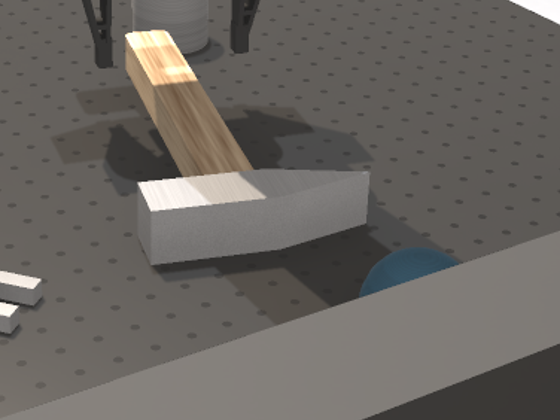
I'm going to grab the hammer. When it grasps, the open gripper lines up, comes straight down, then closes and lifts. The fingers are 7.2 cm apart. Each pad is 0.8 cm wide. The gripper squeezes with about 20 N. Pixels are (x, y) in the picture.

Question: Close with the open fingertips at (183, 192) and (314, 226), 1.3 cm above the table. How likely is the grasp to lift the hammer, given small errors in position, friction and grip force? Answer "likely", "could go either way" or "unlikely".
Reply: could go either way
